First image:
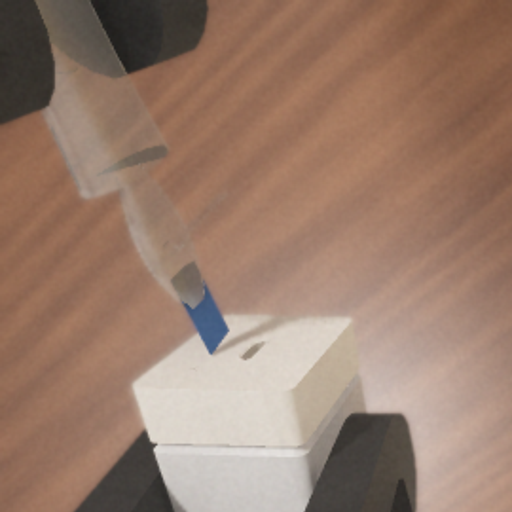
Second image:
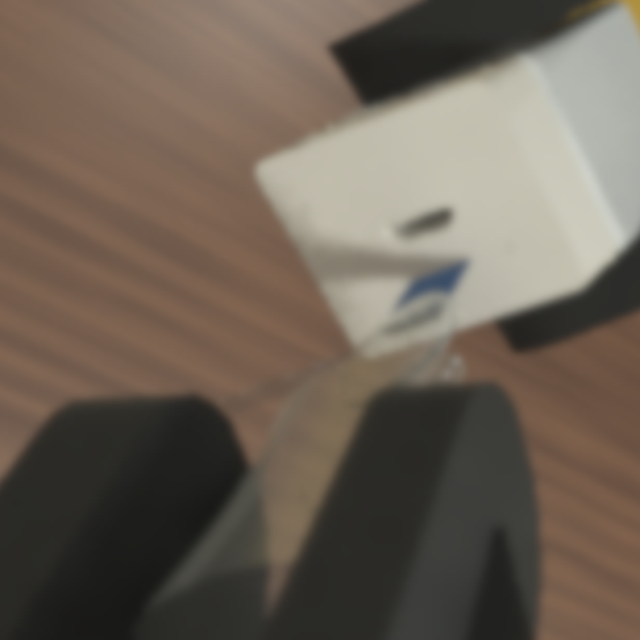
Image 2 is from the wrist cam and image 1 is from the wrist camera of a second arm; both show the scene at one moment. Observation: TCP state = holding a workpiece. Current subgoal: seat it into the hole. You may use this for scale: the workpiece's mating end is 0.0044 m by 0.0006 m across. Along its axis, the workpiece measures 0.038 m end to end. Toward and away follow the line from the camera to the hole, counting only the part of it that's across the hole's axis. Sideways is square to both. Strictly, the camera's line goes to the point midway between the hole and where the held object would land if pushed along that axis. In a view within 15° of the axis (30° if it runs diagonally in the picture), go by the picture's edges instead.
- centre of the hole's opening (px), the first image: x=252, y=348
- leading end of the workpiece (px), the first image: x=217, y=343
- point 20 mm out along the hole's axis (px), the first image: x=200, y=126
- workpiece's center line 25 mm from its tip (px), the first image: x=71, y=62
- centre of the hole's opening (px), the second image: x=421, y=225
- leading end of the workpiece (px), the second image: x=443, y=273
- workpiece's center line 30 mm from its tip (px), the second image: x=297, y=520
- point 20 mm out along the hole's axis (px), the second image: x=245, y=351
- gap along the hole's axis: 1 mm
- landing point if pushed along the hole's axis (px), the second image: x=447, y=270
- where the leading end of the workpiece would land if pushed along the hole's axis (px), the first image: x=219, y=348
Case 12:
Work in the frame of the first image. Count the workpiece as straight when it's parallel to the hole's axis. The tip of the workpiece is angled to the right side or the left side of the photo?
It is angled to the right side.
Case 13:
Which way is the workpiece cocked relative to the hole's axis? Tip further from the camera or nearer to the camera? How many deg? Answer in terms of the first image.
further, 6°
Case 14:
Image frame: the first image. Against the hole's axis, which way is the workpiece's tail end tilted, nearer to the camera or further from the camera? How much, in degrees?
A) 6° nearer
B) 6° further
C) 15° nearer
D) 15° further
A
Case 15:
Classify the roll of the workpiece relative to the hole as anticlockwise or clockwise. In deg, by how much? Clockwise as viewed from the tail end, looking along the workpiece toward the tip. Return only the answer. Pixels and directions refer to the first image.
clockwise, 1°
